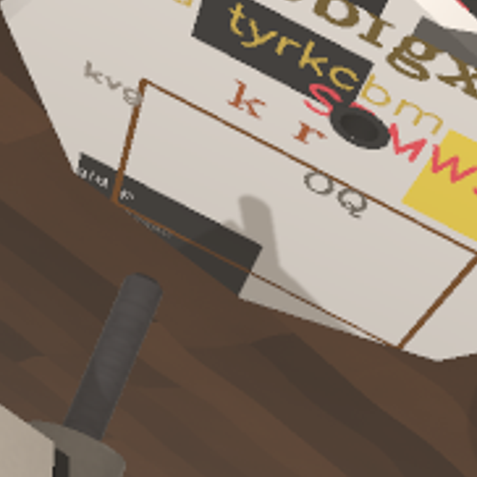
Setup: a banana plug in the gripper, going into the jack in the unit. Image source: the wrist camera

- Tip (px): [146, 280]
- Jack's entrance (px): [359, 127]
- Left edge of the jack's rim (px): [341, 117]
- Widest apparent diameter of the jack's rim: 42 px
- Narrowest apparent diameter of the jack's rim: 23 px
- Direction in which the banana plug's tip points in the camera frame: [0.36, -0.90, 0.26]
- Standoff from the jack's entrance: 24 mm
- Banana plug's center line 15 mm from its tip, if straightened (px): [76, 410]
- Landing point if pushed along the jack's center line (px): [249, 88]
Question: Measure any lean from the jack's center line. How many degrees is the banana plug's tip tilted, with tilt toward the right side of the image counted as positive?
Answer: -4.9°
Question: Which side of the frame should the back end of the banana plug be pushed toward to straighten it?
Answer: Left
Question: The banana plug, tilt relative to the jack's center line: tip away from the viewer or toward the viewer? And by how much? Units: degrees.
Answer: Toward, 1.5 deg
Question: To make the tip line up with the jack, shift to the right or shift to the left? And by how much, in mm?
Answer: Right, 12 mm
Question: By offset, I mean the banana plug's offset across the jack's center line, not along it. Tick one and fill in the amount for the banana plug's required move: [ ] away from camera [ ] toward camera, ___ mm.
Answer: Toward camera, 3 mm
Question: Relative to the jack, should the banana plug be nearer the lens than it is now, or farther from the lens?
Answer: Nearer
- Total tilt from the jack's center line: 5.2 deg
